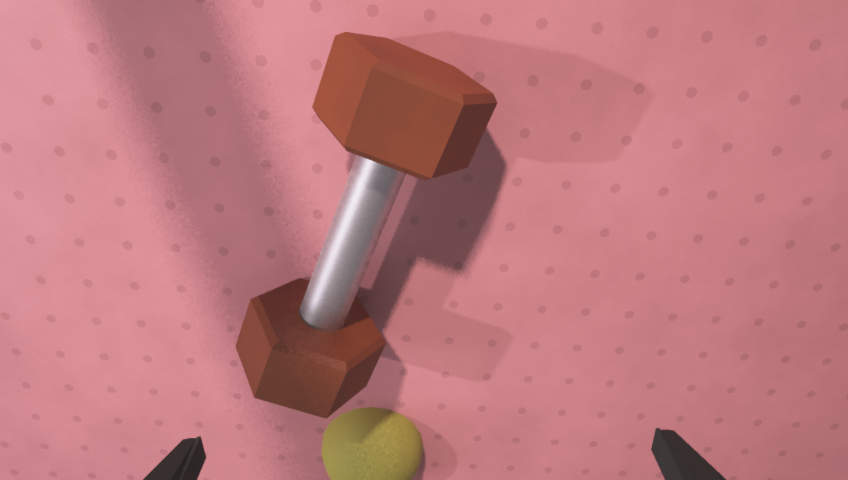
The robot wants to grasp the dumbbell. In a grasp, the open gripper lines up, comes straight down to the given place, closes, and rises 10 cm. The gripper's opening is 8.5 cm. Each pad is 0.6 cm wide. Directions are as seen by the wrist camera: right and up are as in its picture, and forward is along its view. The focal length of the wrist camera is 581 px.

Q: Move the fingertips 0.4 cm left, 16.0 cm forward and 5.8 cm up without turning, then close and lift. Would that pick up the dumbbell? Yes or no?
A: No
